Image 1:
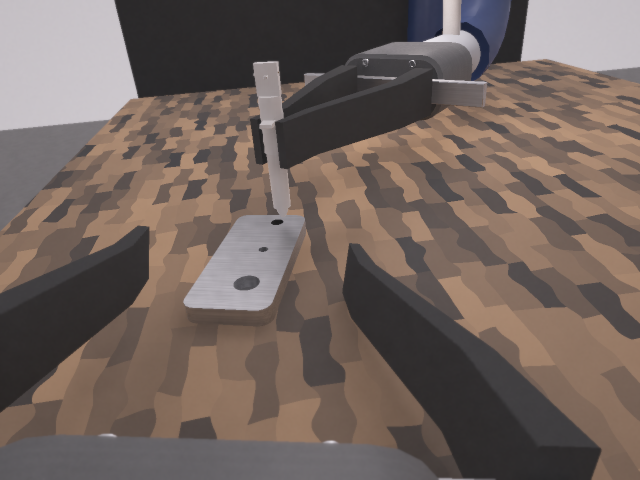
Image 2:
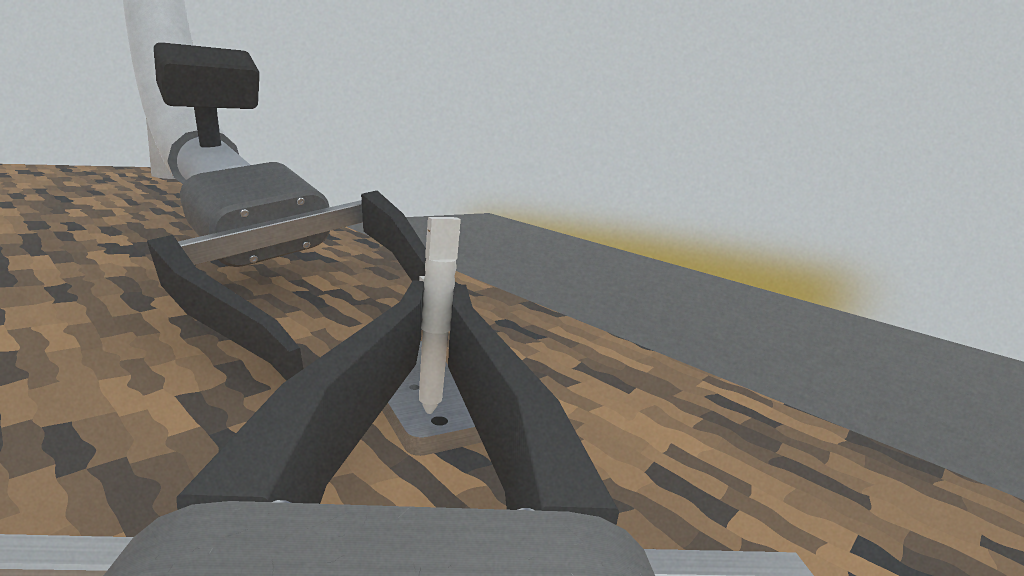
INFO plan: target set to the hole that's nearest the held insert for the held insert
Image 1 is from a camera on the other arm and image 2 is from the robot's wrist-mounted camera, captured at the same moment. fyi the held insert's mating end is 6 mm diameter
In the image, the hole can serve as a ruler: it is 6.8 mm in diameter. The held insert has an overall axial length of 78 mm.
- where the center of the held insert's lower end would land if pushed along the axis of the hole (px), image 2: [428, 421]
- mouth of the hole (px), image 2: [439, 420]
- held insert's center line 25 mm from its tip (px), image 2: [433, 354]
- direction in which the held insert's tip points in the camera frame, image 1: [0.07, 0.87, 0.49]
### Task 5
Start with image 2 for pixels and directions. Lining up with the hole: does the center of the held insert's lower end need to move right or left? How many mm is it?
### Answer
4.2 mm right
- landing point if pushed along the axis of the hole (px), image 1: [284, 223]
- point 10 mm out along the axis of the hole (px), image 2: [441, 398]
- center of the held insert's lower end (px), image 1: [283, 216]
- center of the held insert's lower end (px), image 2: [429, 412]
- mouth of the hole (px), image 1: [277, 222]
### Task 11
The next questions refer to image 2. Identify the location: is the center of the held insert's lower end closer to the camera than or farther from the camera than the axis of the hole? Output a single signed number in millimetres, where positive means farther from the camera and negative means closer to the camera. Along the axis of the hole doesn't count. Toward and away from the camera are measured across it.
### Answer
-0.7
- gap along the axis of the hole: 4.1 mm
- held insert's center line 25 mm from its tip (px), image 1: [278, 172]
